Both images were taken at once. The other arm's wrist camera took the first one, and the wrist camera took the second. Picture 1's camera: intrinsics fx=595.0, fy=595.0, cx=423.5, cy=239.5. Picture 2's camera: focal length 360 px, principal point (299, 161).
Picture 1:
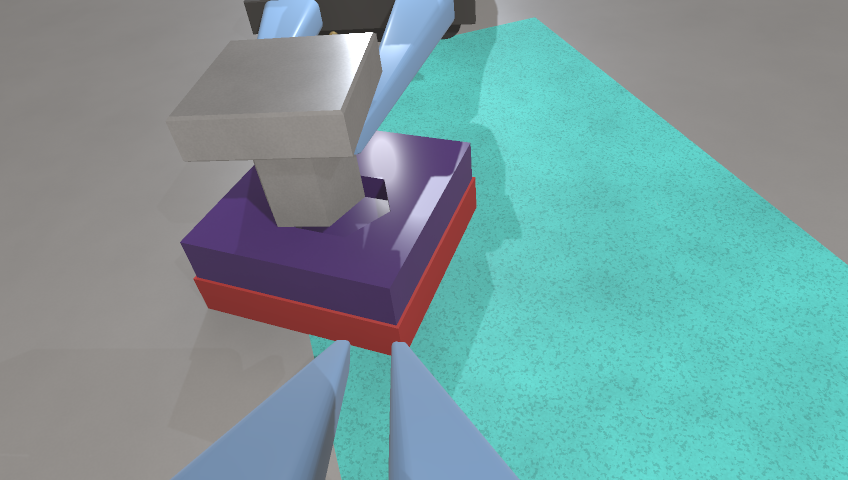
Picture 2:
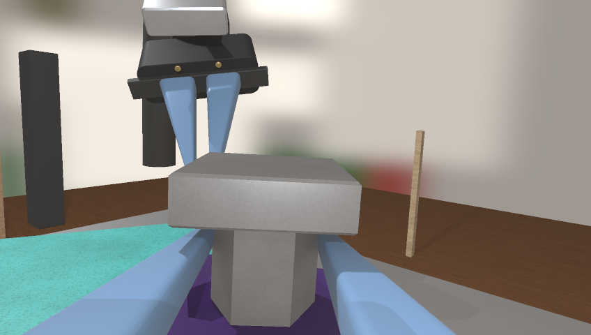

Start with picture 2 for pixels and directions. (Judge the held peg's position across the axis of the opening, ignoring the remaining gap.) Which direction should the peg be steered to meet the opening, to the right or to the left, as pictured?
It should be steered to the left.
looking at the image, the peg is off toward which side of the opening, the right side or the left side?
the right side
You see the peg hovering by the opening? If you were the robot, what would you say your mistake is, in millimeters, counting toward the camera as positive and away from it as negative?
+3.5 mm
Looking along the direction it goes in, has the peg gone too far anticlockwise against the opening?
Yes
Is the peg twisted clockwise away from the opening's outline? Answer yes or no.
No
